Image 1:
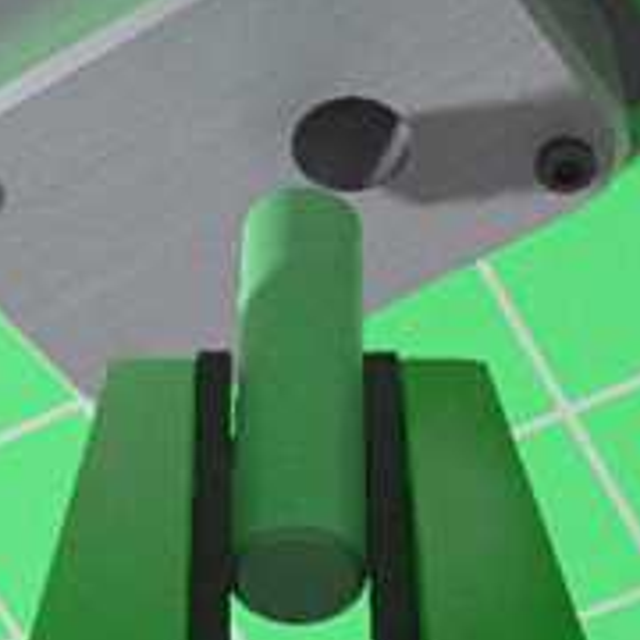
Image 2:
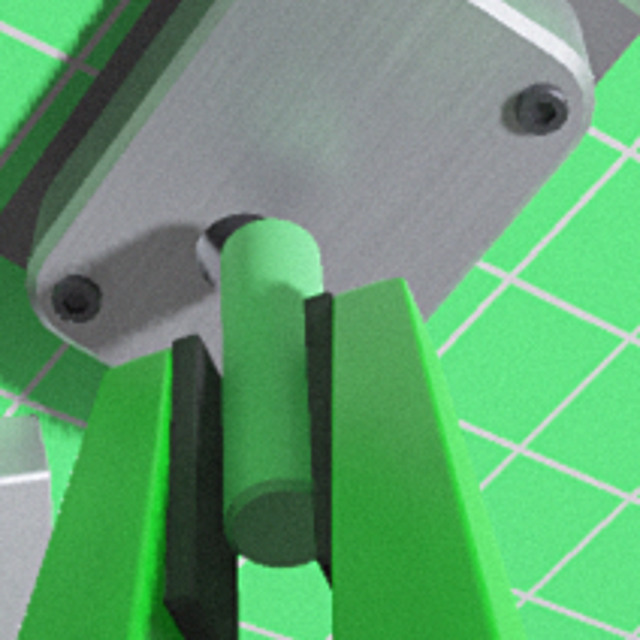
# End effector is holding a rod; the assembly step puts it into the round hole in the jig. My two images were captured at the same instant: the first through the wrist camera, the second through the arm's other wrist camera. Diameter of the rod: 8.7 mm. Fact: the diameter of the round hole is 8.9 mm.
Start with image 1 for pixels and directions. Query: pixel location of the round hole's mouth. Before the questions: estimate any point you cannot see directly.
(350, 145)

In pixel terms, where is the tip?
(303, 229)

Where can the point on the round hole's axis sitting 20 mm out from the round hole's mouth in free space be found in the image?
(359, 324)

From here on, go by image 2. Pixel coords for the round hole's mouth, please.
(244, 256)

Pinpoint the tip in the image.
(269, 257)

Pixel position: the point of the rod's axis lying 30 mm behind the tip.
(280, 472)

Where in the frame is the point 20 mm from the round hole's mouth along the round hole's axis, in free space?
(238, 379)

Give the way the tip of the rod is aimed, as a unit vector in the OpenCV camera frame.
[-0.01, -0.56, 0.83]

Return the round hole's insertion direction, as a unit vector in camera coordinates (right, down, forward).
[0.03, -0.53, 0.85]

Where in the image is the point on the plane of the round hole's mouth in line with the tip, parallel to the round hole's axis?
(271, 220)

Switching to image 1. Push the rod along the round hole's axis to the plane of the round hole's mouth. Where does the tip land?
(302, 173)

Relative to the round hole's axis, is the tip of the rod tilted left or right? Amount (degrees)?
Right, 1°

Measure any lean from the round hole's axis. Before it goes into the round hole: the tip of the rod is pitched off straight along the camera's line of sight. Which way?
Away from the lens

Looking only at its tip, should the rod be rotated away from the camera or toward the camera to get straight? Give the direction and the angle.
Toward the camera, 3°

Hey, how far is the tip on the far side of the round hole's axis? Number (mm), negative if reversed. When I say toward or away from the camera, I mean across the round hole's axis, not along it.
2

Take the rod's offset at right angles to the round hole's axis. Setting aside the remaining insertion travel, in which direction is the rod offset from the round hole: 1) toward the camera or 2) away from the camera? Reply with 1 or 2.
2
